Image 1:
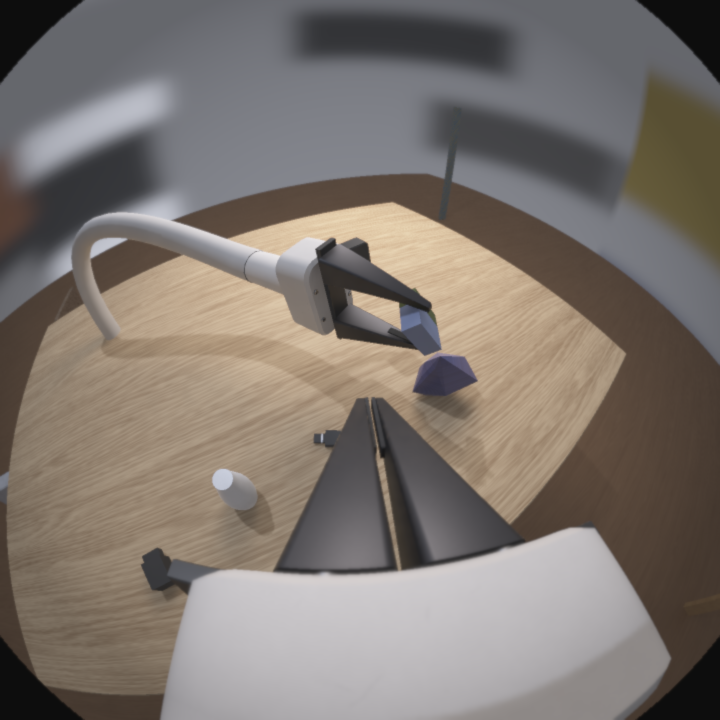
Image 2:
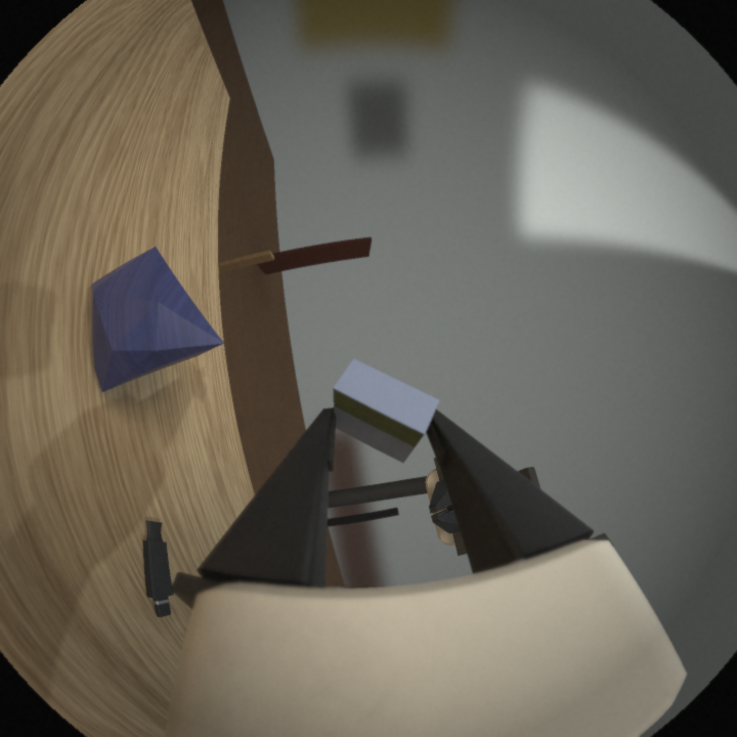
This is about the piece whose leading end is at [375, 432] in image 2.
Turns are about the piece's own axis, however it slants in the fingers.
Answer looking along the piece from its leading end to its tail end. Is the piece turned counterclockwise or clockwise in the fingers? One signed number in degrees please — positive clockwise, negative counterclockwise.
-30.4
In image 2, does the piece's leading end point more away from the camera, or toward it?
away
